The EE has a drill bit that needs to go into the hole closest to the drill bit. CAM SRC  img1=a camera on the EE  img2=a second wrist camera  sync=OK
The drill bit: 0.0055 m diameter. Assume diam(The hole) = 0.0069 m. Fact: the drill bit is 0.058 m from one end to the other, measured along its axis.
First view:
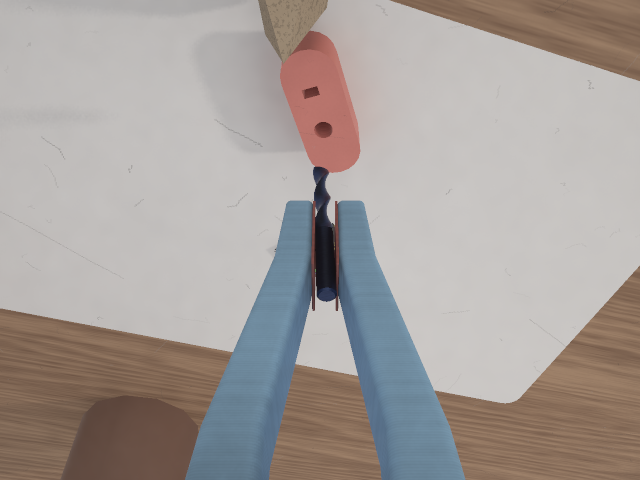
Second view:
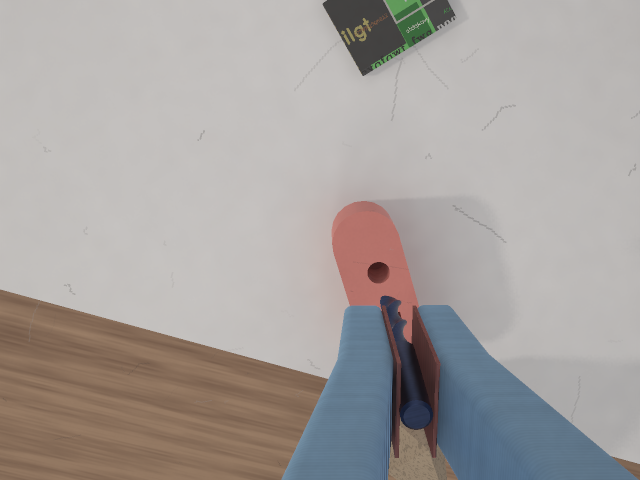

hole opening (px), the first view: (323, 130)
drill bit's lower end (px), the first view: (321, 170)
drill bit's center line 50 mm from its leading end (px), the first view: (325, 275)
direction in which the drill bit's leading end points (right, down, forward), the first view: [-0.03, -0.67, 0.74]
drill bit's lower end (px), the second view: (390, 301)
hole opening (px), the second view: (378, 272)
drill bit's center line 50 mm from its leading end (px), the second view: (411, 394)
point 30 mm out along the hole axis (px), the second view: (389, 308)
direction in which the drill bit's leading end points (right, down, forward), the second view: [0.03, -0.23, 0.97]
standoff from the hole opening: 25.6 mm
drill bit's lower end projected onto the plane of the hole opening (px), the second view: (381, 271)
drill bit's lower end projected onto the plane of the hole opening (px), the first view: (321, 130)
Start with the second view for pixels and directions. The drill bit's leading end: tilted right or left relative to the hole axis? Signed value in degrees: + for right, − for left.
+1
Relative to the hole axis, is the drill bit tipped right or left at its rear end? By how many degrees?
left, 1°
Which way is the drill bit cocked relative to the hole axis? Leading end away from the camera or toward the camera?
away
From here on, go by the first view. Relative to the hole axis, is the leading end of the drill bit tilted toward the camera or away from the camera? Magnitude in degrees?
toward, 1°
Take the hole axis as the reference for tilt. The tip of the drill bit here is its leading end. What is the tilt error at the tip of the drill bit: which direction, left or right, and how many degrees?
Left, 2°
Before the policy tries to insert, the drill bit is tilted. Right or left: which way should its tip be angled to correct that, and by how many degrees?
Right, 2 degrees
